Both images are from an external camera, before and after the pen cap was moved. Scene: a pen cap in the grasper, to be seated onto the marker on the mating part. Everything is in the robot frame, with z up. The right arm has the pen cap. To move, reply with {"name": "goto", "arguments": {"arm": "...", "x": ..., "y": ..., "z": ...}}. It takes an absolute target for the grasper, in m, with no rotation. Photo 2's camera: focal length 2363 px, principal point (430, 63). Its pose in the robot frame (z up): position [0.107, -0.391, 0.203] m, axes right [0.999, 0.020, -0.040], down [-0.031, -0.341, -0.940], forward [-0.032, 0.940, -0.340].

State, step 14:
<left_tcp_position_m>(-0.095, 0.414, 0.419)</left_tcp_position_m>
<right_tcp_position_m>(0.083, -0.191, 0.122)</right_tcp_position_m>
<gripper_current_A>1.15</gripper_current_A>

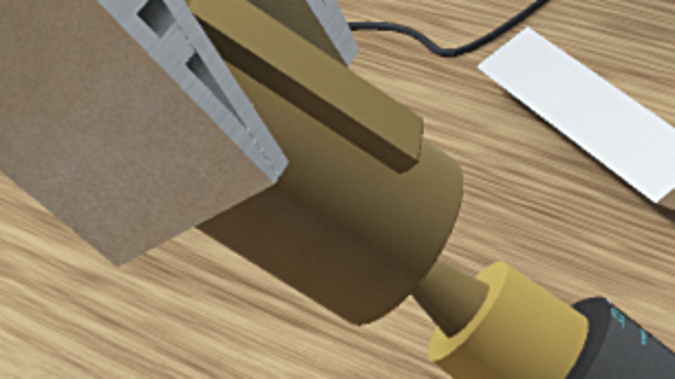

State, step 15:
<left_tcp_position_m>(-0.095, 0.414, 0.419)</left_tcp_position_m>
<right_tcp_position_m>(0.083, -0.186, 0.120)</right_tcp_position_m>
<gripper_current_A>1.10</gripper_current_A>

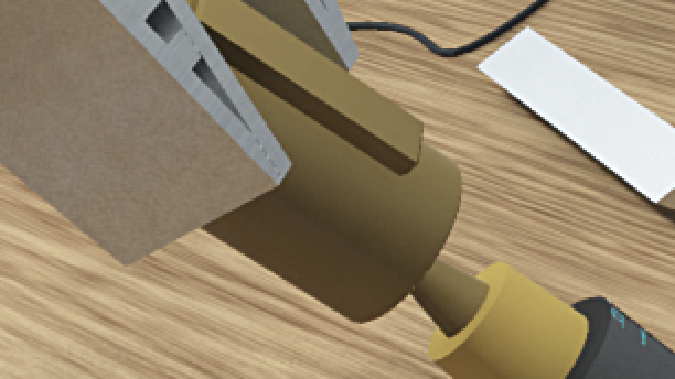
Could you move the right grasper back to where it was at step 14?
{"name": "goto", "arguments": {"arm": "right", "x": 0.083, "y": -0.191, "z": 0.122}}

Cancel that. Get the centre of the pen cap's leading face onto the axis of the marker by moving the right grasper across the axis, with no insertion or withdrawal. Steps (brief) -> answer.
Now at (0.083, -0.186, 0.120)
Move by (-0.001, 0.000, -0.001)
x: 0.083 - 0.001 = 0.082
y: -0.186 + 0.000 = -0.186
z: 0.120 - 0.001 = 0.119
Answer: {"name": "goto", "arguments": {"arm": "right", "x": 0.082, "y": -0.186, "z": 0.119}}

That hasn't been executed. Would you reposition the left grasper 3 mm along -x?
{"name": "goto", "arguments": {"arm": "left", "x": -0.098, "y": 0.414, "z": 0.419}}
